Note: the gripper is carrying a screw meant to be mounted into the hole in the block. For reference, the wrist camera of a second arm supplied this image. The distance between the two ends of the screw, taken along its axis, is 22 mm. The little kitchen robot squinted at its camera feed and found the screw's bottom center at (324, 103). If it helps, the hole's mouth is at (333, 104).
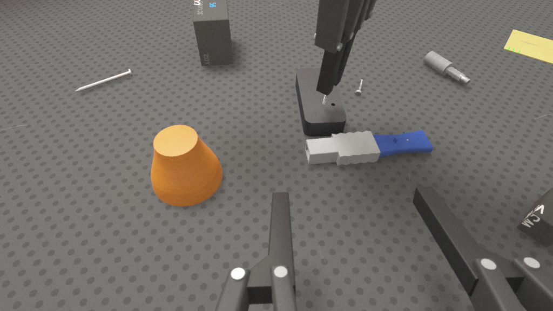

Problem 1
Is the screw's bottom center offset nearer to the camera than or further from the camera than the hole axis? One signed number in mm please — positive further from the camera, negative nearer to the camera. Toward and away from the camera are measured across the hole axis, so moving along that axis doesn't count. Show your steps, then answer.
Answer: Bottom at (324, 103), hole at (333, 104)
Gap along the axis ≈ 5.4 mm
Pushed straight in, it lands at (323, 108)
Its miss has a component of 5.3 px nearer to the camera
Scale that way ≈ 0.79 px/mm
Offset = 5.3 / 0.79 = 6.7 mm
Answer: -6.7
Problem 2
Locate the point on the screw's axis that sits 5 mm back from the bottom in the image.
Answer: (325, 98)
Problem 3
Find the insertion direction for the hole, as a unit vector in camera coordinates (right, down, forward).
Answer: [-0.01, 0.65, 0.76]
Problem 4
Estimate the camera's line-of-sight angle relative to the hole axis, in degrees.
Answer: 51 degrees
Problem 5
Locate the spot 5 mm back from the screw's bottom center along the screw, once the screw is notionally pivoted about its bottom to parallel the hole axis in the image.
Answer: (325, 98)
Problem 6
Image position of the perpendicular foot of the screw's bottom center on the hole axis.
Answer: (334, 99)
